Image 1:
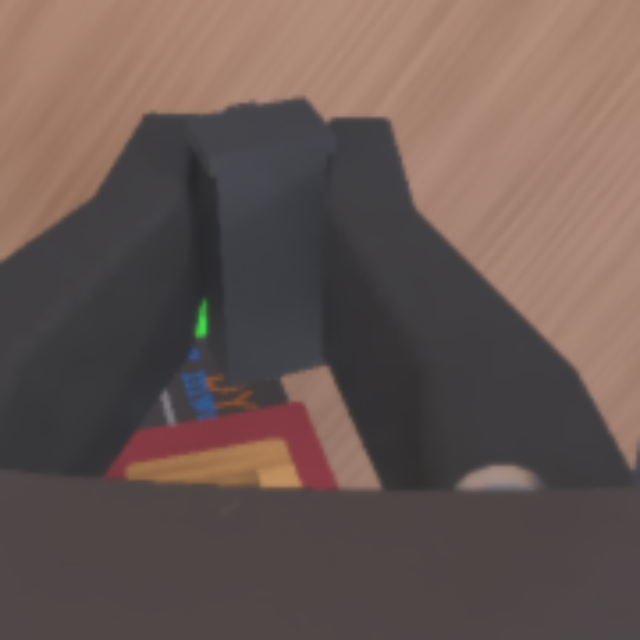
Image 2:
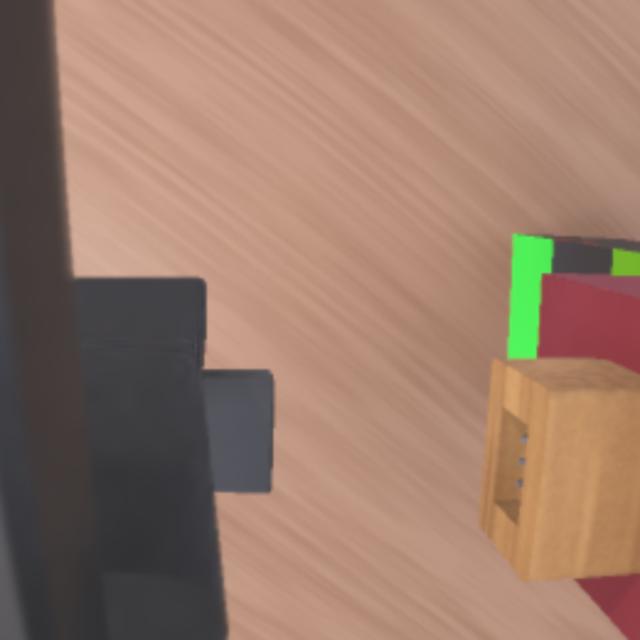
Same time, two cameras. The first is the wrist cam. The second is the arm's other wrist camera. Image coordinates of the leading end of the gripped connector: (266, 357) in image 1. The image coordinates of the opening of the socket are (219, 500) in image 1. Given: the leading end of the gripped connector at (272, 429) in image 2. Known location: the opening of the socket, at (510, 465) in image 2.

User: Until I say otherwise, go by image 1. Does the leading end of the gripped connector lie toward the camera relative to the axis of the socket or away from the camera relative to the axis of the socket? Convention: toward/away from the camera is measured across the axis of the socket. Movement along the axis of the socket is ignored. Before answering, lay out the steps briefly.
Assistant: Image 1: tip at (266, 357), socket at (219, 500)
Image 2: tip at (272, 429), socket at (510, 465)
Let g be the gap along the axis, d the offset away from image 1's camera, and s the offset to the right in image 1
s ≈ 6.3 mm
In image 1 it looks 14.5 mm out along the axis: 0.66 g + 0.75 d - 0.02 s = 14.5
In image 2 it looks 22.2 mm out along the axis: 0.93 g + 0.31 d - 0.18 s = 22.2
Solving: g = 26.3 mm, d = -3.6 mm
Answer: Toward
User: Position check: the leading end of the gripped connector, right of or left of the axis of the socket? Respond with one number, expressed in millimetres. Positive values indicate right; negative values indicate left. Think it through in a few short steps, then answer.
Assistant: Tip at (266, 357), socket at (219, 500)
Gap along the axis ≈ 26.0 mm
Pushed straight in, it lands at (274, 518)
Its miss has a component of 53.4 px right
Scale that way ≈ 8.53 px/mm
Offset = 53.4 / 8.53 = 6.3 mm
Answer: 6.3
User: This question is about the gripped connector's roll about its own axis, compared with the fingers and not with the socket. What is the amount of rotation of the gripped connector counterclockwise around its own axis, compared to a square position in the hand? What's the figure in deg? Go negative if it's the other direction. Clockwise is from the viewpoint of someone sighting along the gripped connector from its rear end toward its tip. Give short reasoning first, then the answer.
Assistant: Across its tip, its midline runs from (218, 368) to (314, 346)
Square in the fingers, that would run from (216, 355) to (317, 358)
So it's rolled about 24° counterclockwise
Answer: 24
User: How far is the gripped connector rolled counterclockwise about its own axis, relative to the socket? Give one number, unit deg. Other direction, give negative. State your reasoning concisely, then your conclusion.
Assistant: Across its tip, its midline runs from (218, 368) to (314, 346)
Matched to the socket, that would run from (217, 365) to (315, 348)
So it's rolled about 5° counterclockwise
Answer: 5
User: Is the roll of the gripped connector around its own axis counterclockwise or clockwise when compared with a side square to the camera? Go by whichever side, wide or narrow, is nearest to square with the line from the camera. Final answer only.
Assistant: Counterclockwise
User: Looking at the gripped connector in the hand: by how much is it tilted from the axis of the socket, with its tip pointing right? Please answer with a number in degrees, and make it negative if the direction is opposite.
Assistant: 0
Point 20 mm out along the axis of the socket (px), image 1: (208, 380)
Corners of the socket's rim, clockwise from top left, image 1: (167, 485), (255, 469), (272, 515), (180, 533)
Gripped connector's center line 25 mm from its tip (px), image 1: (259, 148)
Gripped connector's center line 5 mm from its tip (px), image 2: (219, 428)
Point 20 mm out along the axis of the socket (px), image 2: (326, 469)
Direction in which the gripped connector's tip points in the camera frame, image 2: [1.00, 0.02, -0.08]
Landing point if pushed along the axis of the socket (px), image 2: (530, 426)
